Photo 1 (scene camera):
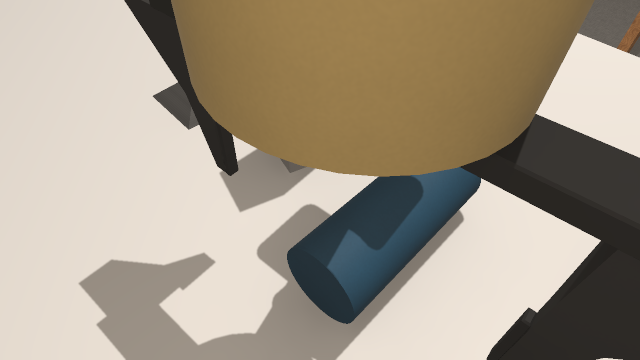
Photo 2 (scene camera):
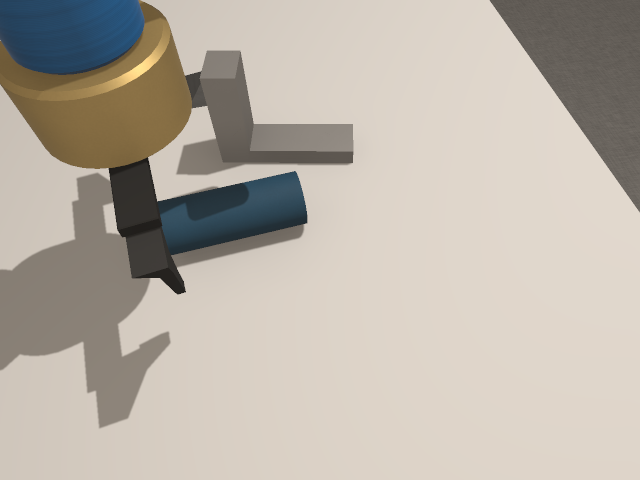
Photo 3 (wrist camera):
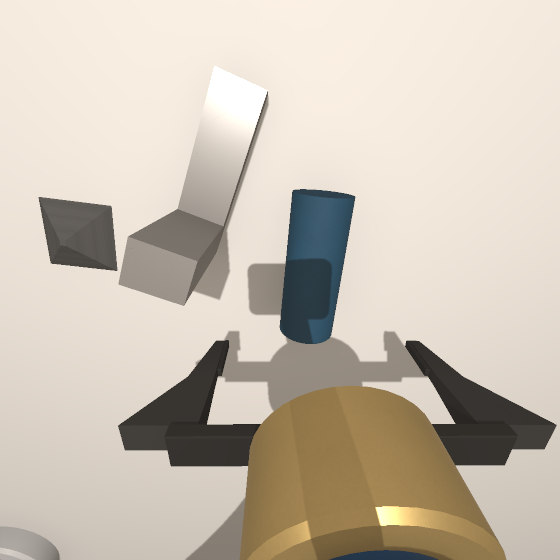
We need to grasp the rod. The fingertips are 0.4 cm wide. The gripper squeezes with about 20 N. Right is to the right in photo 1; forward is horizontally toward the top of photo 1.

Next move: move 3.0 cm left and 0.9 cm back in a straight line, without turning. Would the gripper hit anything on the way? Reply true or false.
false
